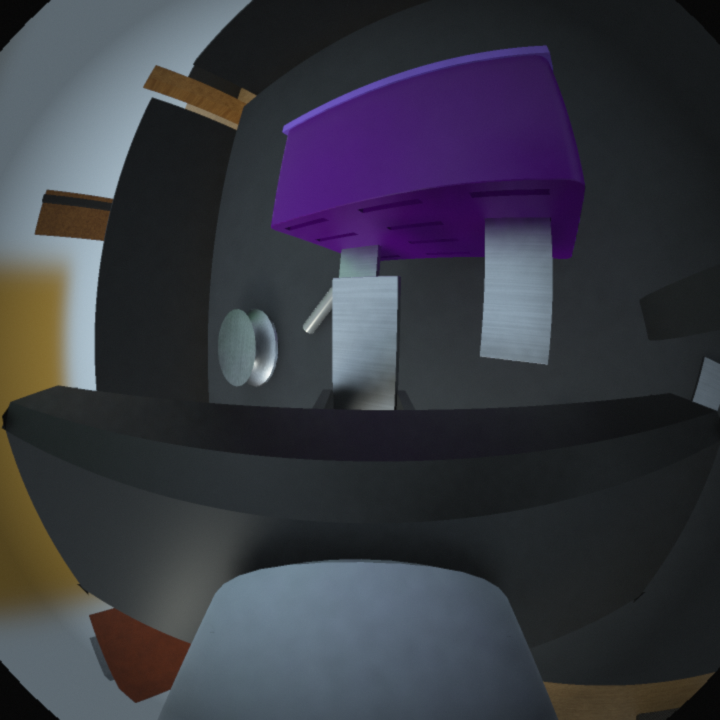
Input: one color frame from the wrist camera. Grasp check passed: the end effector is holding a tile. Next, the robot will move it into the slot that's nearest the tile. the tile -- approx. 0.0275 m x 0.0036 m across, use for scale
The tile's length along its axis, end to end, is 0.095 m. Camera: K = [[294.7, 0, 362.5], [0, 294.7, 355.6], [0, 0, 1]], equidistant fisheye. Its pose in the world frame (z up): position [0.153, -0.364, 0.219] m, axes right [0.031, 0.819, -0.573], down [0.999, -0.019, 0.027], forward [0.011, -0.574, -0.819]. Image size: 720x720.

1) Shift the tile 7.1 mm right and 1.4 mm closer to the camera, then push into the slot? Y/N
No. Tilt the tile's tail end 3 degrees left and 5 degrees closer to the camera, pivoting on its tip. Turn it 9 degrees counterclockwise, as seen from its tail end. Then make that move, and push it straight in.
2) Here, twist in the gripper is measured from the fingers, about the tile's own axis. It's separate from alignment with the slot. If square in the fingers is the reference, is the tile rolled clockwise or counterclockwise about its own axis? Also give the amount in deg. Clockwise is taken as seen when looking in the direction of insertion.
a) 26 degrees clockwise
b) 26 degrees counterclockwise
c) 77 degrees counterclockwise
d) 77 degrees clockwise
b
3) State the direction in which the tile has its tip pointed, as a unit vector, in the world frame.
[-0.99, 0.12, 0.10]
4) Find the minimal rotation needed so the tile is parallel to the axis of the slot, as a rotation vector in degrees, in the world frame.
[-1, -6, 0]
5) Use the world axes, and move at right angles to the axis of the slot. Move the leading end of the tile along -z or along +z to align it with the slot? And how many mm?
2.8 mm -z
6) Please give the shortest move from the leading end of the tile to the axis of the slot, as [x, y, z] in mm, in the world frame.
[0.9, 6.6, -2.8]
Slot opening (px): (388, 205)
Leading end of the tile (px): (365, 277)
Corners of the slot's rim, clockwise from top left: (357, 209), (418, 198), (423, 203), (363, 213)
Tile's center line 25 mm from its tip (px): (364, 341)
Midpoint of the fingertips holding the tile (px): (363, 409)
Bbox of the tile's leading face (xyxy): [332, 275, 400, 278]
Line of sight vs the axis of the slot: 65 degrees
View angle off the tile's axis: 84 degrees
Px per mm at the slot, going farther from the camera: 1.0
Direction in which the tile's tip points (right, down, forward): [0.01, -0.99, -0.17]
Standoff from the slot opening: 30.2 mm
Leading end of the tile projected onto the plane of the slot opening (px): (370, 206)
